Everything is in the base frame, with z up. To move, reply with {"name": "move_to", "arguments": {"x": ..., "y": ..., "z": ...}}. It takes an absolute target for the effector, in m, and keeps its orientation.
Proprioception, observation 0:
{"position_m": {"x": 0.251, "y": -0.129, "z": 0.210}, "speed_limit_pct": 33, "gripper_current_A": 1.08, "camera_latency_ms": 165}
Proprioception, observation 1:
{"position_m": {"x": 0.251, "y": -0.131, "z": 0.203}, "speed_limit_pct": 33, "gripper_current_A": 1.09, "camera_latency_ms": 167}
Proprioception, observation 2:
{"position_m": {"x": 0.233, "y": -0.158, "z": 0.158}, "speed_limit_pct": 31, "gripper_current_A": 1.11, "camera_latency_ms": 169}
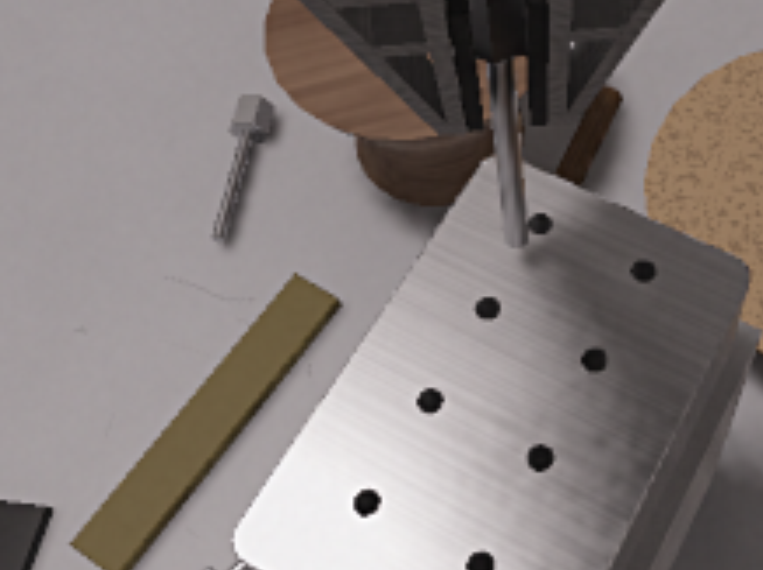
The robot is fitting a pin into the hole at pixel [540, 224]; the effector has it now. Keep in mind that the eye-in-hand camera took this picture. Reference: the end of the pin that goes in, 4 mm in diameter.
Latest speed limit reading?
31%

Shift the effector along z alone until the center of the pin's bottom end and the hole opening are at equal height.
{"name": "move_to", "arguments": {"x": 0.233, "y": -0.158, "z": 0.153}}

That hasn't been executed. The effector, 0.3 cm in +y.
{"name": "move_to", "arguments": {"x": 0.233, "y": -0.155, "z": 0.158}}

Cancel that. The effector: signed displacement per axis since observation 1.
{"x": -0.018, "y": -0.027, "z": -0.045}
